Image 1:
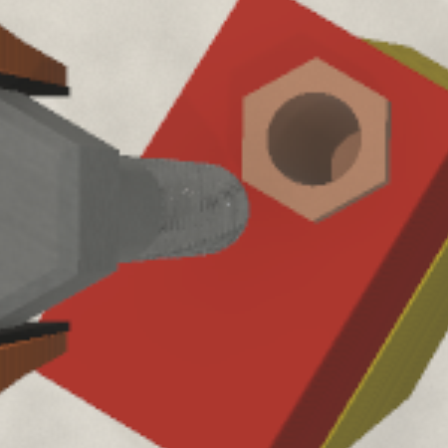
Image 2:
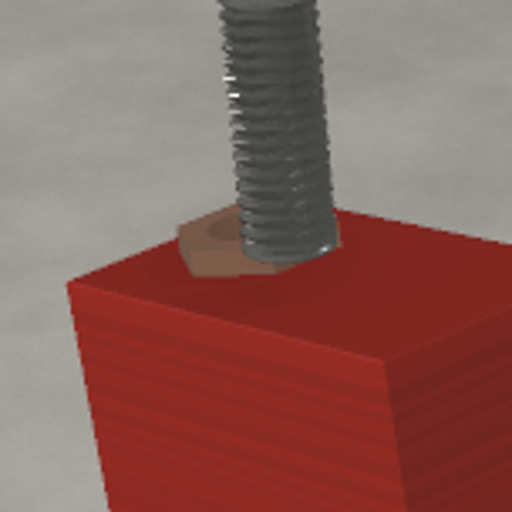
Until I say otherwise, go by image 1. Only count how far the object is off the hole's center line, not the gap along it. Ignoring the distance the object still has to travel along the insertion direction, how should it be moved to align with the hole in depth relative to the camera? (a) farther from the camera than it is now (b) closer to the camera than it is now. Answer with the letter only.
b
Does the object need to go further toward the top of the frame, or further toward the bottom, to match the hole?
Further toward the top
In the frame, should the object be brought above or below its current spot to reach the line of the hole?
Above
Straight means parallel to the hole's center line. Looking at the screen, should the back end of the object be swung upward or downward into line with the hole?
upward
